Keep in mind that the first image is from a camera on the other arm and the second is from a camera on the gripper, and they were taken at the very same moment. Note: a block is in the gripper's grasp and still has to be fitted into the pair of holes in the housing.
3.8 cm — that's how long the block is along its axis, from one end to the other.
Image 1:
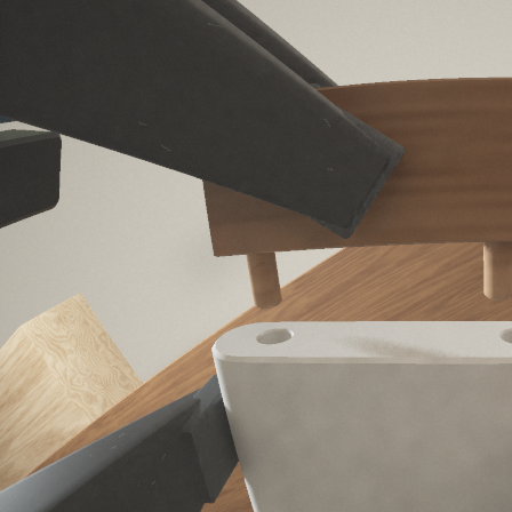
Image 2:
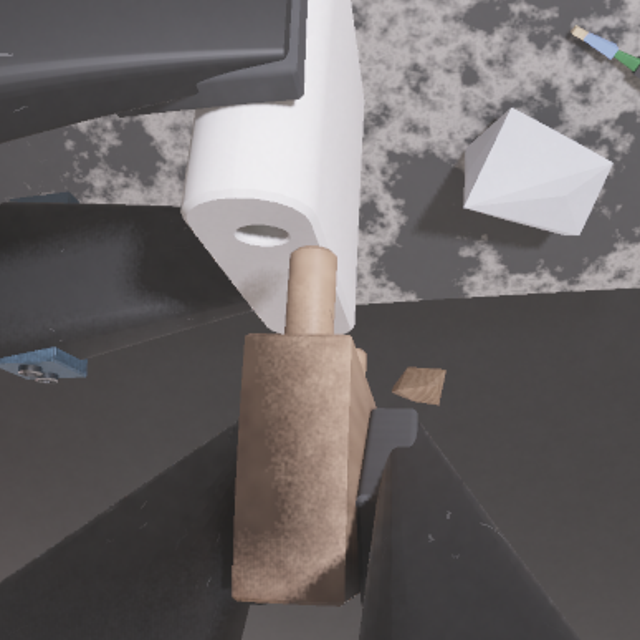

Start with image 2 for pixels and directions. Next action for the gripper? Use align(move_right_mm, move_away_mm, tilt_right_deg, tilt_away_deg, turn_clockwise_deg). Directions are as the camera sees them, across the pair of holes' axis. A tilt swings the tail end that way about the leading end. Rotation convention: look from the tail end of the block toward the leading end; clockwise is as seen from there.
align(-6.4, 4.2, 0, 2, 0)
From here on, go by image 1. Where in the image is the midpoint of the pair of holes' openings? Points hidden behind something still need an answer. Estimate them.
(393, 335)
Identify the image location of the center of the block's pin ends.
(379, 300)
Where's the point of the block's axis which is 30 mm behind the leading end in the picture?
(367, 133)
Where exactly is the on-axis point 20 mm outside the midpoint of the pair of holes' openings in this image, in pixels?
(388, 221)
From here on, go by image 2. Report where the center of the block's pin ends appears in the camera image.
(335, 311)
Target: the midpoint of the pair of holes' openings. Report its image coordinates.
(292, 290)
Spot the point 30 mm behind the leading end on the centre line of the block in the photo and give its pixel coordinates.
(327, 526)
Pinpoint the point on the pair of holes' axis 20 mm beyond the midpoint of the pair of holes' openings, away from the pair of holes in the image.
(285, 425)
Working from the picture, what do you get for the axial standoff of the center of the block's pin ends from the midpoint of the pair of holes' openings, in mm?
4.0 mm
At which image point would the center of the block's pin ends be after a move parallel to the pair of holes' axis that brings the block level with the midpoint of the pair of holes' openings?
(336, 283)
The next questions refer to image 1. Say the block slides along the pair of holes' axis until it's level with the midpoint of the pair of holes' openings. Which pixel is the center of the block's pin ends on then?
(381, 320)
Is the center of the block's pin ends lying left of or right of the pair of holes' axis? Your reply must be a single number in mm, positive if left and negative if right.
2.1
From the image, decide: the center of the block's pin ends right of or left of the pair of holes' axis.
Left
